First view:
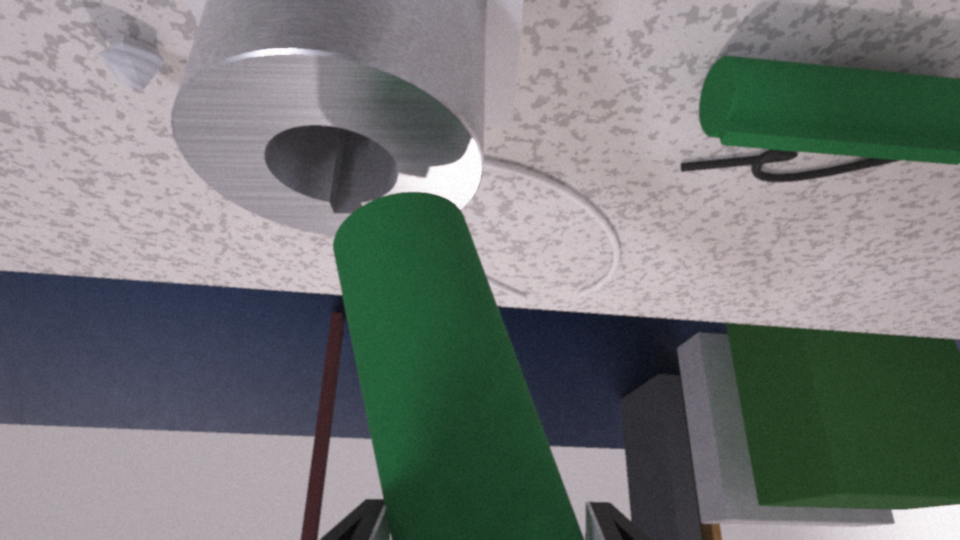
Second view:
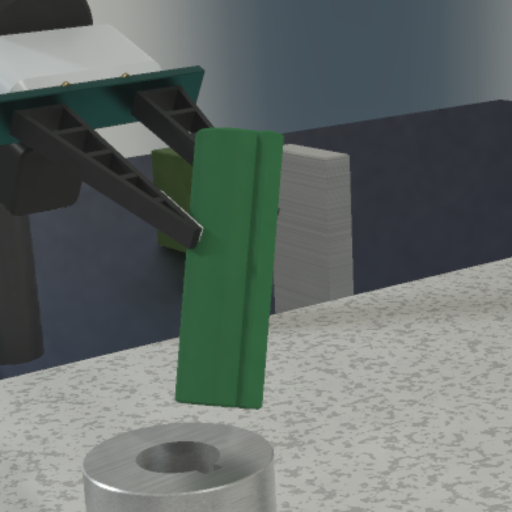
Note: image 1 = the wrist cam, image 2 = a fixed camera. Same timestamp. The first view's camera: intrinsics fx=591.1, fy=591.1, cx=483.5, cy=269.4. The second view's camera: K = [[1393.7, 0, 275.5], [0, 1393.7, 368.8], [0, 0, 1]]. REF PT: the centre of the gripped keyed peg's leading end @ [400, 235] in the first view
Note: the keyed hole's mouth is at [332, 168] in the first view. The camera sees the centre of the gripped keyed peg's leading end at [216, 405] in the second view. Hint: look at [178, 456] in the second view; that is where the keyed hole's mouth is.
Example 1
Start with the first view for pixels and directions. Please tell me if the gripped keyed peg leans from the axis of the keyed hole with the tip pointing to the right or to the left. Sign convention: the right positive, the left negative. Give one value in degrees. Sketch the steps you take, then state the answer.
Tip at [400, 235]
50 mm back along its center line: [449, 406]
If it were straight, that would be at [383, 425]
The difference has a component of 58.4 px to the right
At about 4.43 px/mm, that's 58.4 / 4.43 = 13.2 mm
Its back end leans asin(13.2 / 50) = 15° that way, so its tip points to the left
Final answer: -15

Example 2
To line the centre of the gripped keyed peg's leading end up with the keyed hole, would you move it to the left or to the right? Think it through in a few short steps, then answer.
Tip at [400, 235], keyed hole at [332, 168]
Gap along the axis ≈ 18.6 mm
Pushed straight in, it lands at [405, 177]
Its miss has a component of 73.0 px to the right
Scale that way ≈ 3.68 px/mm
Offset = 73.0 / 3.68 = 19.8 mm
Final answer: Left

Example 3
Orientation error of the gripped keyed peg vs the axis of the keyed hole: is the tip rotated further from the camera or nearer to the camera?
Further
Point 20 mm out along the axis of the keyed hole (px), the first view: [323, 231]
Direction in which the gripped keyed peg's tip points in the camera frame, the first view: [-0.29, -0.79, 0.54]
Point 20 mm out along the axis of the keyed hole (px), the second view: [174, 412]
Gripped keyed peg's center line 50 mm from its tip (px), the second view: [225, 288]
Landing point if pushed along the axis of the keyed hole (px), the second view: [218, 446]
